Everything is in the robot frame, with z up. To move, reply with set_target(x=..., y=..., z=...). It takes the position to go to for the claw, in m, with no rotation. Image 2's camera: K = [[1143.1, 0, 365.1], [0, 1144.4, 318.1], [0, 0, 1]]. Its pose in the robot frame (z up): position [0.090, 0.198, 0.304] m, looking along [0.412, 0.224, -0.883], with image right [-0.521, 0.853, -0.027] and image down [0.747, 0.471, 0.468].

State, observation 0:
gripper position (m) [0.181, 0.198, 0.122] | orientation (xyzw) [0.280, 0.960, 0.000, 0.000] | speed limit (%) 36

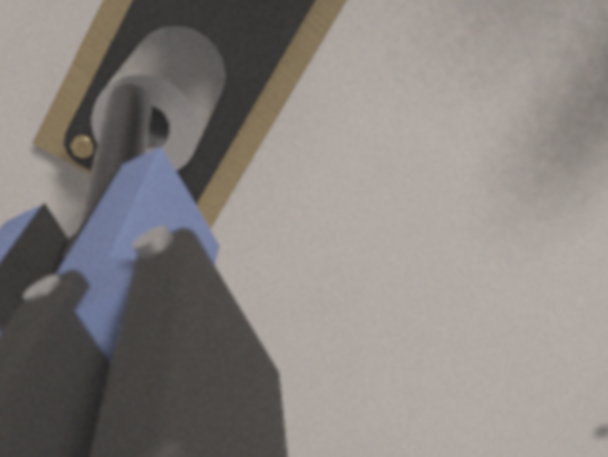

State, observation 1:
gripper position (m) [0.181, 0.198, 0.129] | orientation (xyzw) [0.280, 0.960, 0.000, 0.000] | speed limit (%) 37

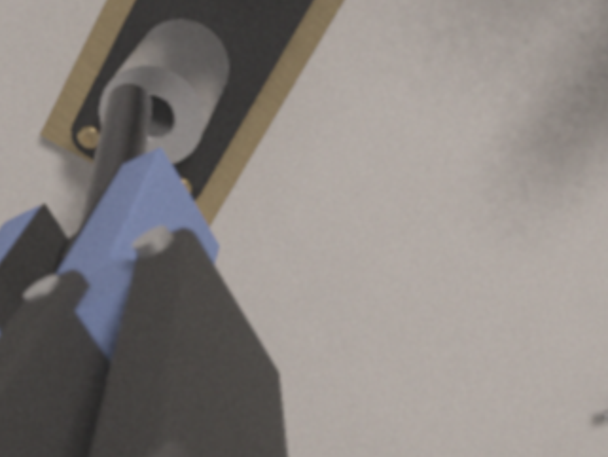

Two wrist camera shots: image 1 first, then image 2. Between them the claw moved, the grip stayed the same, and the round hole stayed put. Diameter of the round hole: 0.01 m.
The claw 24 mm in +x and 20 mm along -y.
set_target(x=0.205, y=0.178, z=0.129)
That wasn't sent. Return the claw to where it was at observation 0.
set_target(x=0.181, y=0.198, z=0.122)
